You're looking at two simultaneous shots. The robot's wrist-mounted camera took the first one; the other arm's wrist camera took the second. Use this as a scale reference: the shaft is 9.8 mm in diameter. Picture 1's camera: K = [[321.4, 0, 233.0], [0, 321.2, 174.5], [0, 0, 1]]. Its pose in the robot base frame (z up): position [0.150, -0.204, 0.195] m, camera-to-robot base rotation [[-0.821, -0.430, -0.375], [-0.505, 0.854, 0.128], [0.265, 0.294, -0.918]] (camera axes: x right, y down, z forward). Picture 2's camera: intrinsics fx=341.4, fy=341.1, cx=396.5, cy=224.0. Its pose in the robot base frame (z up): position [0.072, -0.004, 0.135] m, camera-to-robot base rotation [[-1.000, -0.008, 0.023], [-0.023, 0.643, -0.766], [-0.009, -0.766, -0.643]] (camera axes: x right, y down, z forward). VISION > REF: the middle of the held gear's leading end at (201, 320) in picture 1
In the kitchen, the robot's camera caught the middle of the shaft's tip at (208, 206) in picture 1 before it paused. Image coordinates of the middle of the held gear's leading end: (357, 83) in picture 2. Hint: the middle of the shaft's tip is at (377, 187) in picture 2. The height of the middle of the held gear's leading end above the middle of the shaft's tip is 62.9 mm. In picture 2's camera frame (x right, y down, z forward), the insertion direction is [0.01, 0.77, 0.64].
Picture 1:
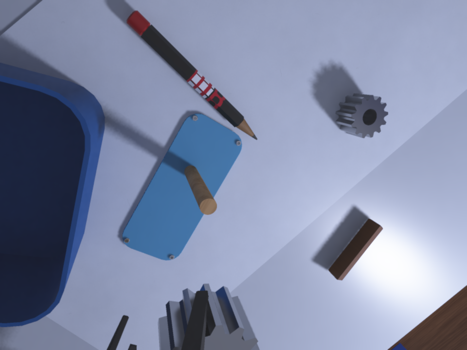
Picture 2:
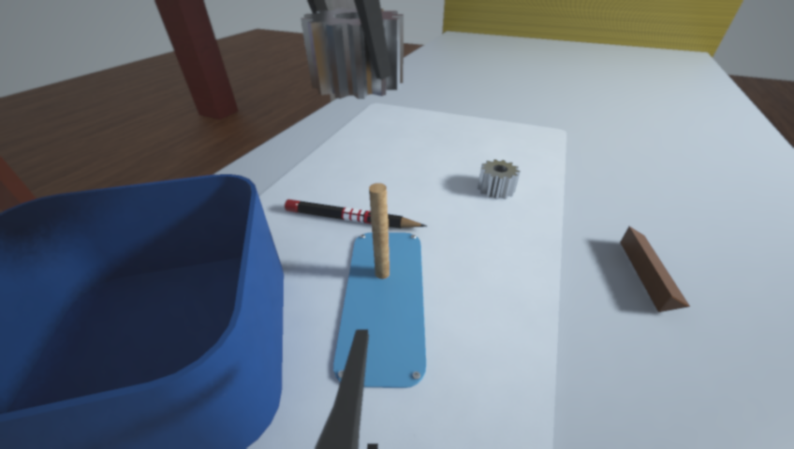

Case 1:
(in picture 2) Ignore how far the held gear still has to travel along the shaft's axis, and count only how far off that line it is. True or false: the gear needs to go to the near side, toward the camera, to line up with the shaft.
False
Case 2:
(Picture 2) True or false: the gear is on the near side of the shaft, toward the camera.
True
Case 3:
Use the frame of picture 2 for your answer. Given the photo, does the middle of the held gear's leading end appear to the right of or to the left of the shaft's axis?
left
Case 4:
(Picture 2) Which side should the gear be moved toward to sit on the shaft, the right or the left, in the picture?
right
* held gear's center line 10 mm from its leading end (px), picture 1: (206, 340)
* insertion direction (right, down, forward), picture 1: [-0.27, -0.29, 0.92]
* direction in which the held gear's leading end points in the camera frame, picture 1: [-0.27, -0.29, 0.92]
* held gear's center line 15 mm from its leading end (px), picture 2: (354, 37)
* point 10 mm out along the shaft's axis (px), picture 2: (376, 171)
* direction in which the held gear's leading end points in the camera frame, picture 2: [0.01, 0.77, 0.64]
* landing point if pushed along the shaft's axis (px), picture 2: (368, 216)
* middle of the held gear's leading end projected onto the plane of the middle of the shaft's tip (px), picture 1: (182, 241)
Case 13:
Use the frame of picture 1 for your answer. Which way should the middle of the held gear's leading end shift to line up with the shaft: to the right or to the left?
right
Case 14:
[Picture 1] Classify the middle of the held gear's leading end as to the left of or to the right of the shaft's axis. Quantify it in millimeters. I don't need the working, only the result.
20.2 mm left
